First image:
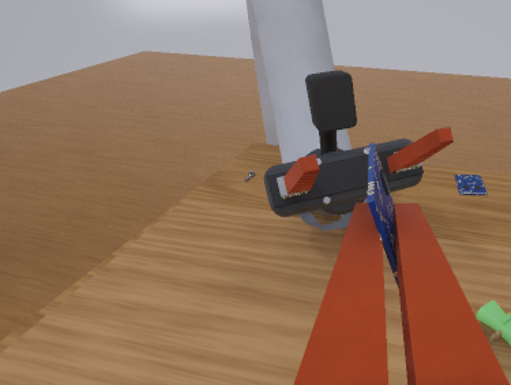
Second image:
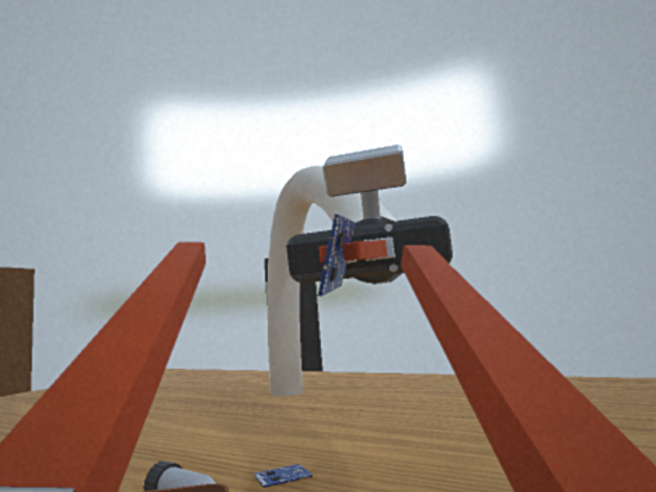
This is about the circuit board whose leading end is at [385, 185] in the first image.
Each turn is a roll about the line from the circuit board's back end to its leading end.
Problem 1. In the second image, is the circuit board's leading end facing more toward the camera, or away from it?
Toward
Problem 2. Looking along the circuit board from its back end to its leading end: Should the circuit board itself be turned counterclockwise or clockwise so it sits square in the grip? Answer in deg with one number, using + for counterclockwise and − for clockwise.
-18.8
